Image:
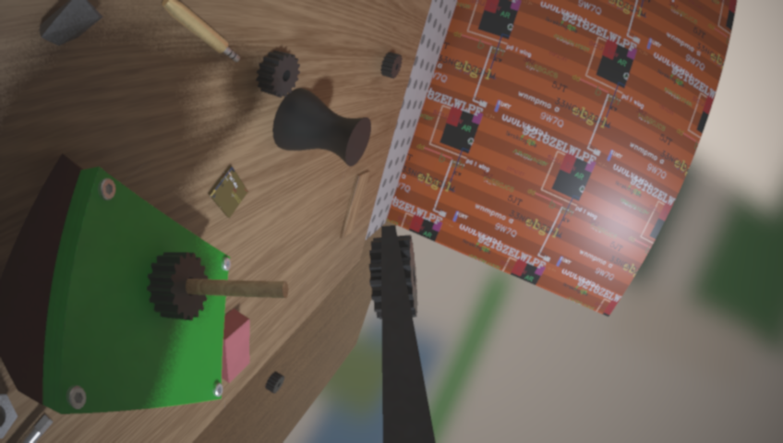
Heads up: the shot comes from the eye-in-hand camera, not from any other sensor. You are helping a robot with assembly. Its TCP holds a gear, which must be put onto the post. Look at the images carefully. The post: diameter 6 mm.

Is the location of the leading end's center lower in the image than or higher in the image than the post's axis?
Higher

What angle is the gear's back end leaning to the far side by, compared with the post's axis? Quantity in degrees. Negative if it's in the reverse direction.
-4
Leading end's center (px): (376, 278)
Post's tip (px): (285, 289)
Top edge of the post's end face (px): (285, 281)
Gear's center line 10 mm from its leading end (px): (407, 276)
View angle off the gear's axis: 80°
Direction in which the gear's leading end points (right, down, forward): [-0.99, 0.09, 0.11]
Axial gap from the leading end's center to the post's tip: 32.3 mm
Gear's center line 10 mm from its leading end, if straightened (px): (407, 277)
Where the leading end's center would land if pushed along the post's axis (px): (282, 278)
